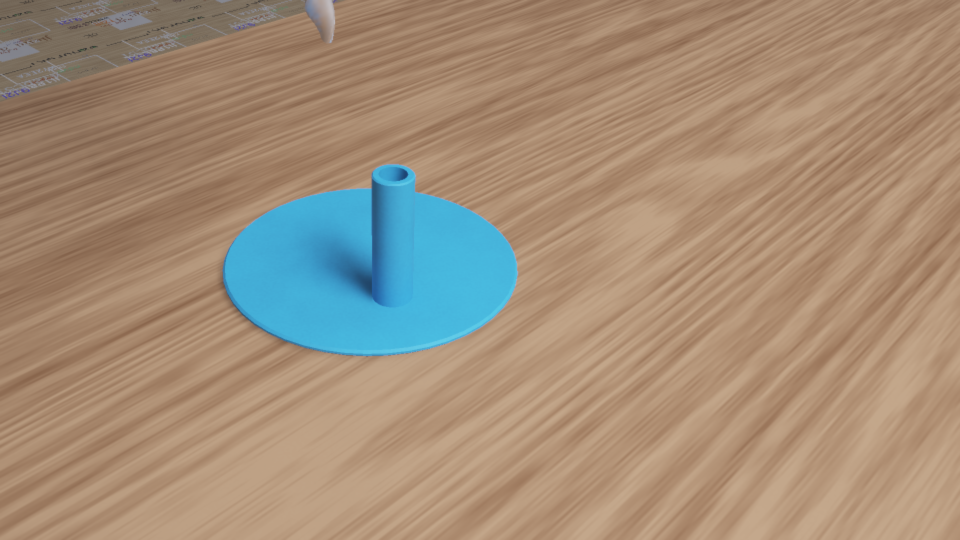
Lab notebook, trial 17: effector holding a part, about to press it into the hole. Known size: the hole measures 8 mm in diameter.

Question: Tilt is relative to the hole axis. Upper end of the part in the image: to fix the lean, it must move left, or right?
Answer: right
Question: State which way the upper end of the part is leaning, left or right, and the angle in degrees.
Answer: Left, 10 degrees
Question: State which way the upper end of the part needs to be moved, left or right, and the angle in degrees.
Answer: Right, 10 degrees
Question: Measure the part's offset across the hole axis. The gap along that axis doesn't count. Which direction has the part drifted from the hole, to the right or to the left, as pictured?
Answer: It has drifted to the left.
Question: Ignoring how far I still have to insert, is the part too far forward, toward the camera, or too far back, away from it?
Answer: It's too far back.
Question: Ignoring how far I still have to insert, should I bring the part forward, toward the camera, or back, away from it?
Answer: I should bring it forward.
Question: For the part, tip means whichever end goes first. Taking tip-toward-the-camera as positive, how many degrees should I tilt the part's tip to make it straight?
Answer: 18 degrees
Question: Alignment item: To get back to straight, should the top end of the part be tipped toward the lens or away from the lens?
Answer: The top end should be tipped 18° away from the lens.
